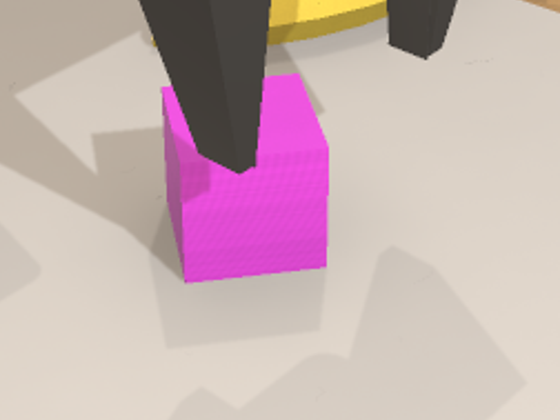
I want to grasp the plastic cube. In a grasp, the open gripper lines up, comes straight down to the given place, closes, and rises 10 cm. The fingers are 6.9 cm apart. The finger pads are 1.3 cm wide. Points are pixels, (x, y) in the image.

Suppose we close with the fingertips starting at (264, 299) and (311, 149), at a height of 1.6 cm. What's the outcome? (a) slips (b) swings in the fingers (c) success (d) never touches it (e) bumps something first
e
